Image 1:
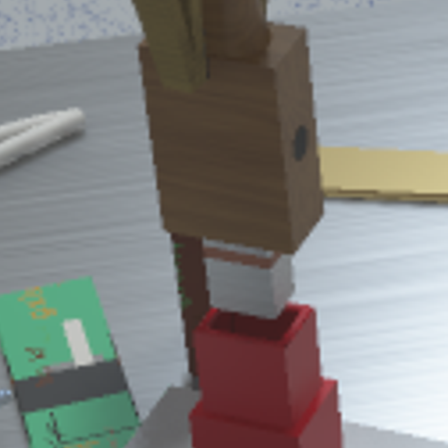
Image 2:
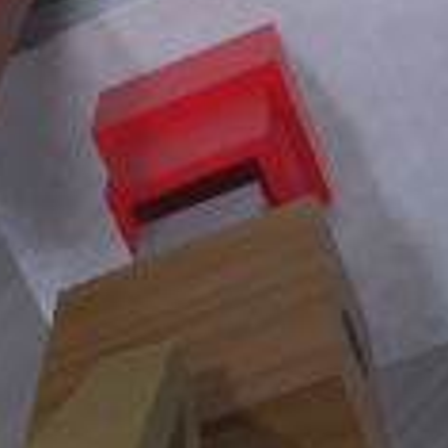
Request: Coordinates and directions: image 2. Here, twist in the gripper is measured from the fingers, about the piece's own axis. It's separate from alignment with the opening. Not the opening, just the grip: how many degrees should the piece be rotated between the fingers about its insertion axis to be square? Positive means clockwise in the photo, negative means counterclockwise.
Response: 6°
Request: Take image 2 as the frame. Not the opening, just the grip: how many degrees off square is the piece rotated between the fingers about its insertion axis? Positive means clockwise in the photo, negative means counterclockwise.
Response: -6°
